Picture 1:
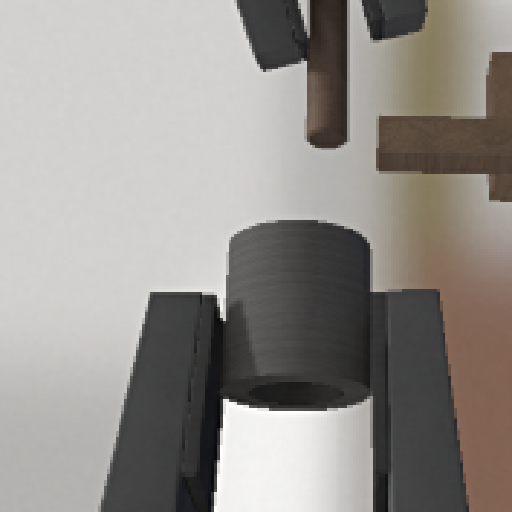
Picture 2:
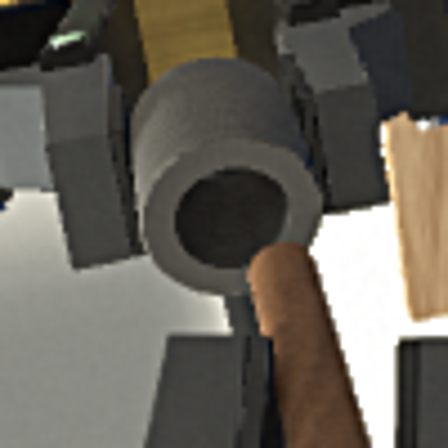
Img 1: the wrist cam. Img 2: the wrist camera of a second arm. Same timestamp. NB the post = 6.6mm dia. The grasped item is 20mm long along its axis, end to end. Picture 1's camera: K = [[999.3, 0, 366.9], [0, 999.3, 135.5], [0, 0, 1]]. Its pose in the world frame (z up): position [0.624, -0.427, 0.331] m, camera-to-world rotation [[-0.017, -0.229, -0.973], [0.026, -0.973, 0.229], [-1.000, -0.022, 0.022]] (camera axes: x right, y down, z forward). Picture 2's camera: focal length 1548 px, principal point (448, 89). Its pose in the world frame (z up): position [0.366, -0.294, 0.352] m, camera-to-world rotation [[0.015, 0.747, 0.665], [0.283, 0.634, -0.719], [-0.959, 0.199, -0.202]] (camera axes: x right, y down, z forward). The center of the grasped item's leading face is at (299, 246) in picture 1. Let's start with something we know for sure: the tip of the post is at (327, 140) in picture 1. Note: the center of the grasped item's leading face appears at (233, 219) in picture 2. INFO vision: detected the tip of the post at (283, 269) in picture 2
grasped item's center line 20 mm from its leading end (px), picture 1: (296, 391)
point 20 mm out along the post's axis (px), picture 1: (325, 264)
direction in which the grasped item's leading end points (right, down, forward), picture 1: [-0.01, -0.88, 0.47]
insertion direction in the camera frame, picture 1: [-0.01, -0.88, 0.47]
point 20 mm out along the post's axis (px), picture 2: (256, 170)
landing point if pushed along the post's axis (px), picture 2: (256, 319)
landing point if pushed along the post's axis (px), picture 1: (303, 124)

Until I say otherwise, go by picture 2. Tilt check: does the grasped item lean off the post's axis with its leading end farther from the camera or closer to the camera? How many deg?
0 degrees

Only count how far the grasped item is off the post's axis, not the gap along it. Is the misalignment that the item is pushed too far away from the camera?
Yes

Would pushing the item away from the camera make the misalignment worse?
Yes

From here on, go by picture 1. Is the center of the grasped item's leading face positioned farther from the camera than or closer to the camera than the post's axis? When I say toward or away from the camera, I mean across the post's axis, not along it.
closer

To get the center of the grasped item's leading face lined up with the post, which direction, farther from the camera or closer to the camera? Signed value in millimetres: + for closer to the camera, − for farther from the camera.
-4.7
